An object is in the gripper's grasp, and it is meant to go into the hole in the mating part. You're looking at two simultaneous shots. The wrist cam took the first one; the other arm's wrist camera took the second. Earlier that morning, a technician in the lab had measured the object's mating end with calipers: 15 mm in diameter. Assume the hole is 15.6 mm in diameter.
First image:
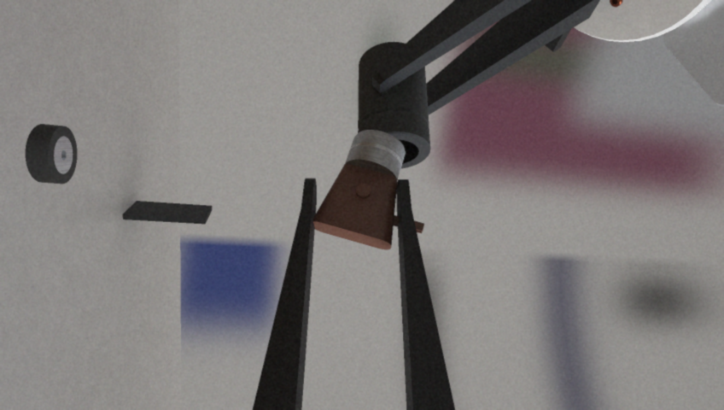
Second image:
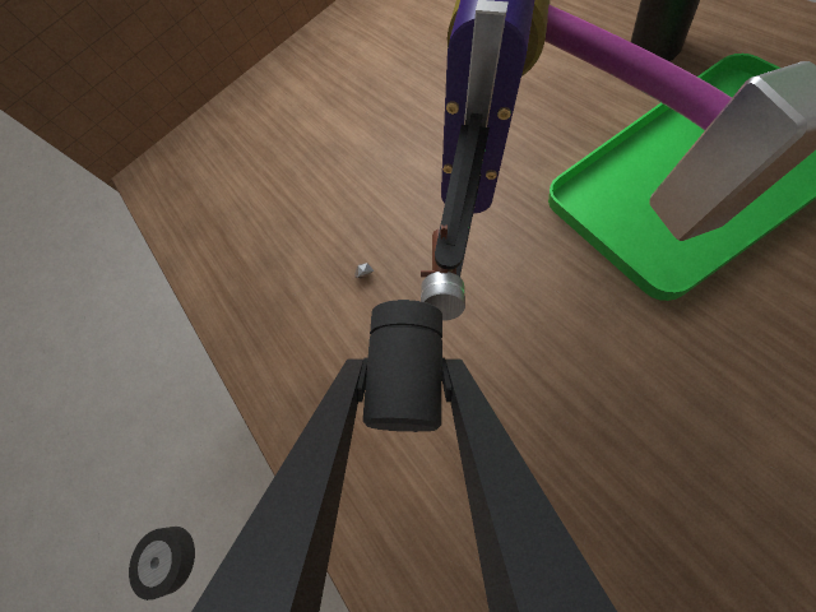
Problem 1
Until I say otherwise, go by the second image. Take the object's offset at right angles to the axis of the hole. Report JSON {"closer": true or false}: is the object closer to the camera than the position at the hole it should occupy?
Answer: {"closer": false}

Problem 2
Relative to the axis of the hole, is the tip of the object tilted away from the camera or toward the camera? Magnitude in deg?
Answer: toward, 16°

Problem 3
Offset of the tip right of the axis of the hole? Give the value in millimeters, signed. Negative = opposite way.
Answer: 11.7

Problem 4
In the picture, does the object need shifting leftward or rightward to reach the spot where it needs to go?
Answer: It needs shifting leftward.

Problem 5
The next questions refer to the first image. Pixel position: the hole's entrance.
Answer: (393, 152)

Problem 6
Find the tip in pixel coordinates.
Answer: (379, 145)

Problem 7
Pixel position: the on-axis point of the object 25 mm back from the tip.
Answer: (354, 225)

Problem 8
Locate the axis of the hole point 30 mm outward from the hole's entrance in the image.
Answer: (396, 245)

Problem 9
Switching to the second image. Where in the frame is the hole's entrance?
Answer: (407, 313)

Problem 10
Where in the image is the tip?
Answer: (443, 307)

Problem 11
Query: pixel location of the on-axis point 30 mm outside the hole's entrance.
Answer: (410, 234)

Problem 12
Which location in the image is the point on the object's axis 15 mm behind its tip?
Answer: (442, 275)

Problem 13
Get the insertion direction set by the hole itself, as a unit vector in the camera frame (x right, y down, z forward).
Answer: [-0.04, 0.91, -0.40]

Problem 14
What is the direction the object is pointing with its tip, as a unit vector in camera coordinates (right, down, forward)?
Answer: [-0.05, 0.77, -0.64]

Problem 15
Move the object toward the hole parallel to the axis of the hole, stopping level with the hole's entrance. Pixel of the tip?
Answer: (442, 320)

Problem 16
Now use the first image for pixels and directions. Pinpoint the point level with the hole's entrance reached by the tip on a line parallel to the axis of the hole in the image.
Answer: (379, 131)

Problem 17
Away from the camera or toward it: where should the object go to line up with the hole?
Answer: Away from it

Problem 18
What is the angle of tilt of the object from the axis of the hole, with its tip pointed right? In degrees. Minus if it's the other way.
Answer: 16
